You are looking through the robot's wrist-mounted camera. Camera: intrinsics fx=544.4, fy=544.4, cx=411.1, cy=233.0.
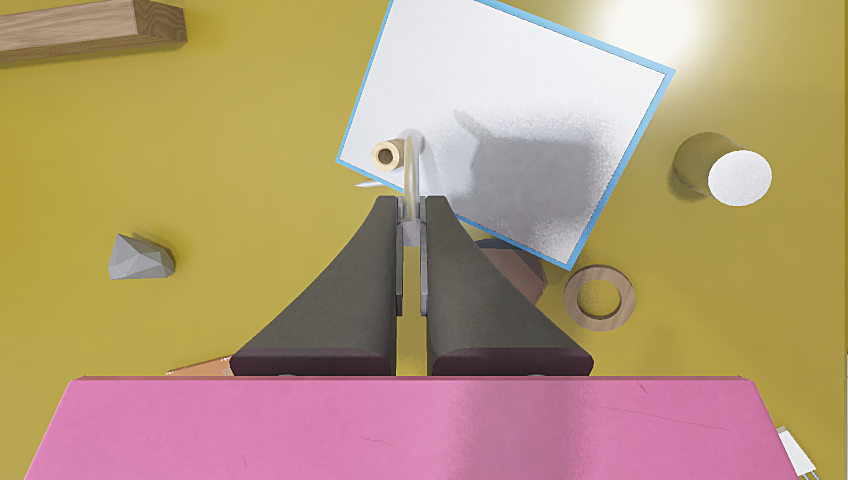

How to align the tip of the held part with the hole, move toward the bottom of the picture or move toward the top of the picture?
down
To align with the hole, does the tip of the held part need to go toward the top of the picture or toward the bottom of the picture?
down
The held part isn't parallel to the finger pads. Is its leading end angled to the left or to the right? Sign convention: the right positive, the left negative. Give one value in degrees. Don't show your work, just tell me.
0
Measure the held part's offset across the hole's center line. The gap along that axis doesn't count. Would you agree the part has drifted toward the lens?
Yes
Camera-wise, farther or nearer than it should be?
Nearer
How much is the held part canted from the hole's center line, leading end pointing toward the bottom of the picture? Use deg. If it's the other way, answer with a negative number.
-36
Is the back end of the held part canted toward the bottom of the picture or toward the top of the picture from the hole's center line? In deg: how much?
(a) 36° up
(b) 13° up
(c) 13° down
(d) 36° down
d
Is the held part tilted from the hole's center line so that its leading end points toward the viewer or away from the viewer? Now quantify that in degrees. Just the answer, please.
away, 8°
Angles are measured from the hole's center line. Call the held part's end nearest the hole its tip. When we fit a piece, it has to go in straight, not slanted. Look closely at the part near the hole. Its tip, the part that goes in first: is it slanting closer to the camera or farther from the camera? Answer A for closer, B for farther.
B
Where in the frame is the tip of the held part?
(411, 130)
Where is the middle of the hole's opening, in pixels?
(384, 156)
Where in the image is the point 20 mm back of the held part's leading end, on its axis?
(411, 181)
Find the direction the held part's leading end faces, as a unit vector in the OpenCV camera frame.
[0.00, -0.73, 0.68]
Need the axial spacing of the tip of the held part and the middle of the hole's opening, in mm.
7.5 mm
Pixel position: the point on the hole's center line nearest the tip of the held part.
(375, 159)
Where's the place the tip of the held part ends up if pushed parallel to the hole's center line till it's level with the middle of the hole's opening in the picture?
(419, 129)
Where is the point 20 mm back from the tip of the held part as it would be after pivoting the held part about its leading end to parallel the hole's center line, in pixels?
(386, 134)
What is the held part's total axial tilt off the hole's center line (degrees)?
37°
